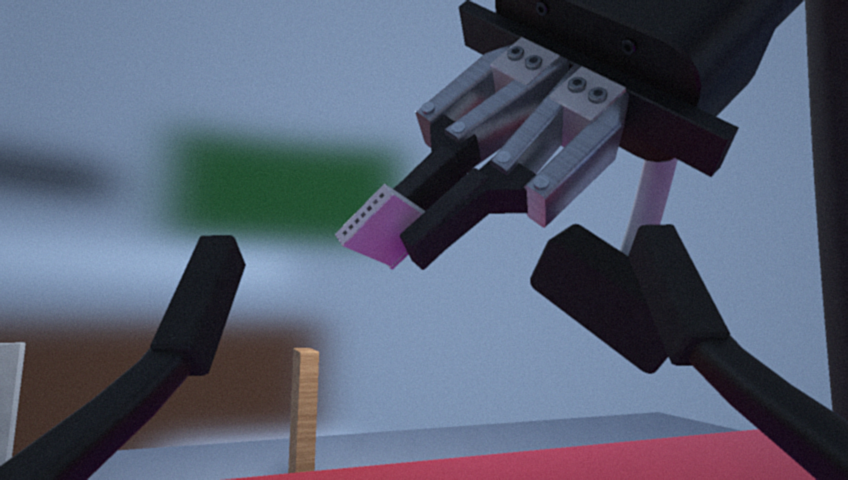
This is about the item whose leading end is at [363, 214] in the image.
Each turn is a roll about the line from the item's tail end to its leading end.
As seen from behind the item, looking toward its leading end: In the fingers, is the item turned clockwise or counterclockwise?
counterclockwise
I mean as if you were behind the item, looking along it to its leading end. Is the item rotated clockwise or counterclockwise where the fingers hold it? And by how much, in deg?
9.2° counterclockwise
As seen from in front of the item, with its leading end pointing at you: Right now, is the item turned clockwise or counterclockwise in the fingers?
clockwise
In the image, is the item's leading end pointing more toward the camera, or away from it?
toward
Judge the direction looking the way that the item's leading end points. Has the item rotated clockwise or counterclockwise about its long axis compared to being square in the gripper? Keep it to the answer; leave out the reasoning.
counterclockwise
